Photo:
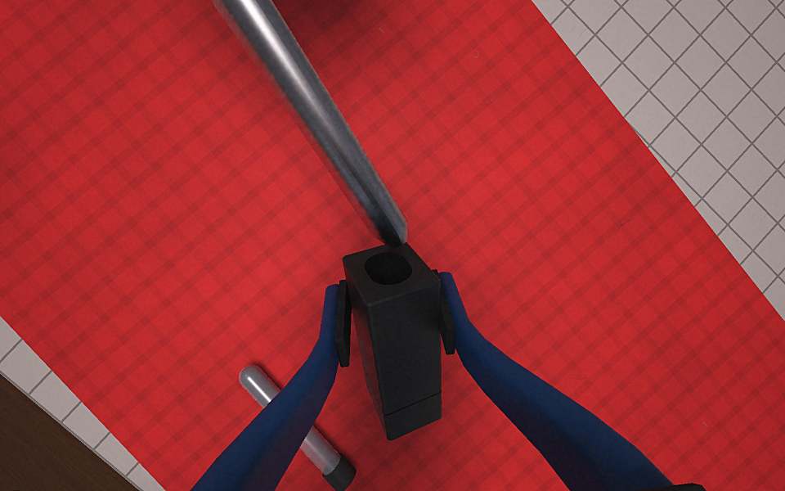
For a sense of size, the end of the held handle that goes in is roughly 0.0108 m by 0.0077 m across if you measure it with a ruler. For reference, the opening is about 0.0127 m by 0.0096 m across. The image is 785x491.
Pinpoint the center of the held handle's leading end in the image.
(398, 240)

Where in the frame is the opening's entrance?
(387, 267)

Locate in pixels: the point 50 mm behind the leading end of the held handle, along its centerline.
(257, 25)

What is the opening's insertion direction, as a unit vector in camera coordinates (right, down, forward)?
[0.08, 0.85, 0.53]

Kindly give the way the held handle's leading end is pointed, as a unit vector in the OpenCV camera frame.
[0.51, 0.76, 0.41]

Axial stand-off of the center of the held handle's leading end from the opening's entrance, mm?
2.1 mm

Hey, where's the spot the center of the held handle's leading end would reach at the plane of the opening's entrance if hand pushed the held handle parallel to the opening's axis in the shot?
(398, 248)

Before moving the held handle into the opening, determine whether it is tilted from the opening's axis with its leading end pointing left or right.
right

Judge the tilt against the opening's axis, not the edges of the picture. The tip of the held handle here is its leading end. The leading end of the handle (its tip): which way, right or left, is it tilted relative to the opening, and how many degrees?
Right, 25.5°

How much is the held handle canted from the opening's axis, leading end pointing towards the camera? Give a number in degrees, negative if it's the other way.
5.1

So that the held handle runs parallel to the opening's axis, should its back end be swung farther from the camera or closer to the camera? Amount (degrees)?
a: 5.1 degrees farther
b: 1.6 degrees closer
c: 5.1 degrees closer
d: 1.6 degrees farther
c

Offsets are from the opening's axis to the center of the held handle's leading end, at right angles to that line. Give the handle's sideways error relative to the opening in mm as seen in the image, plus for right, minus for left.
+3.0 mm

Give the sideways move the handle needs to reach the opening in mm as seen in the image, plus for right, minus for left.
-3.0 mm

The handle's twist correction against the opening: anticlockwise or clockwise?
The twist correction is clockwise.

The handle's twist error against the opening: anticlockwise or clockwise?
The twist error is anticlockwise.

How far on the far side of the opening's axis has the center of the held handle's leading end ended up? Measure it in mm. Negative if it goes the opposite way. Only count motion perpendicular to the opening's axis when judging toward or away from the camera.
7.4

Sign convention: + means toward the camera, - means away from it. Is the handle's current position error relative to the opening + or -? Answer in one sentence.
The error is -.
